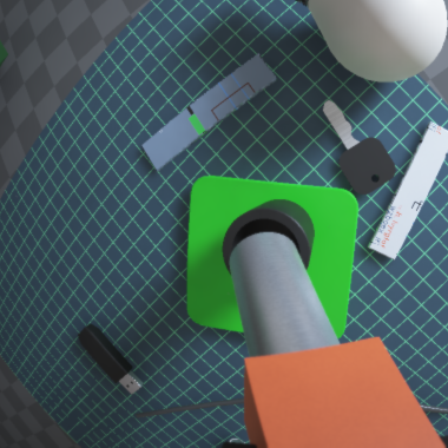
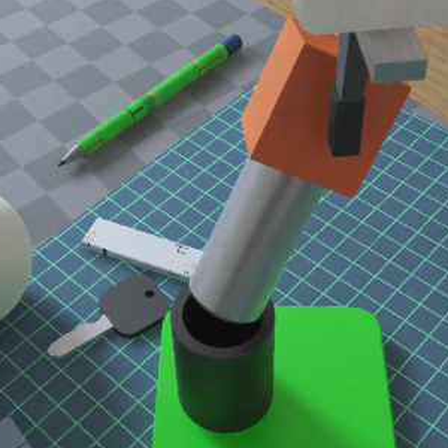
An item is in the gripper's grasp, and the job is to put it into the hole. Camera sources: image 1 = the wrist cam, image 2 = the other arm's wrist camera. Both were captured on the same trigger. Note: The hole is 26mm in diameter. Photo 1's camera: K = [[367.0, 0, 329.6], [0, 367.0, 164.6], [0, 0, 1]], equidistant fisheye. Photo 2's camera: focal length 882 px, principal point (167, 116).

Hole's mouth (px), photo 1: (265, 252)
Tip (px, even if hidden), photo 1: (262, 256)
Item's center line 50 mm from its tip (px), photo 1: (302, 373)
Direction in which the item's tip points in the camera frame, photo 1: [-0.34, -0.43, 0.84]
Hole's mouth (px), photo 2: (222, 313)
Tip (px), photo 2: (222, 302)
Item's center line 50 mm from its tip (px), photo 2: (289, 167)
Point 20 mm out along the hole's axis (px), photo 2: (221, 274)
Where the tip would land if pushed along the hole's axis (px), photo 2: (222, 313)
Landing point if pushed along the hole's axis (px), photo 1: (265, 253)

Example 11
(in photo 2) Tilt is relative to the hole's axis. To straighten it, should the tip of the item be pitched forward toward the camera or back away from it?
The tip should be pitched back away from the camera.

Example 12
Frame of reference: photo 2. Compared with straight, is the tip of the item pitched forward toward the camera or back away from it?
The tip is pitched forward toward the camera.

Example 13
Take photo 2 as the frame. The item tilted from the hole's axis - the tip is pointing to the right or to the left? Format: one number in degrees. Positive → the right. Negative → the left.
-25.3

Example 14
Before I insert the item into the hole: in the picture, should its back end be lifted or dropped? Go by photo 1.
Lifted

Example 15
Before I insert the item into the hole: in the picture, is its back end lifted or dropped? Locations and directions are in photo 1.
Dropped
